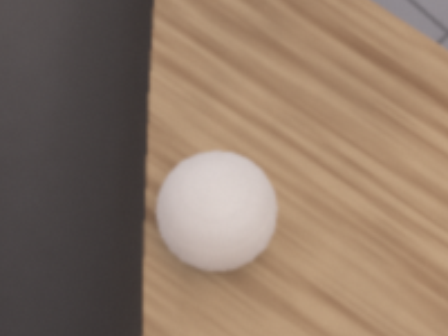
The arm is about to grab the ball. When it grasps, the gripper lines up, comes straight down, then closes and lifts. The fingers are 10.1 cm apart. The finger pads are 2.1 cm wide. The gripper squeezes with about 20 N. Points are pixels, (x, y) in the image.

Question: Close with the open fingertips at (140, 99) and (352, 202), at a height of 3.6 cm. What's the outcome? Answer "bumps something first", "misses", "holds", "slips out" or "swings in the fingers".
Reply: slips out
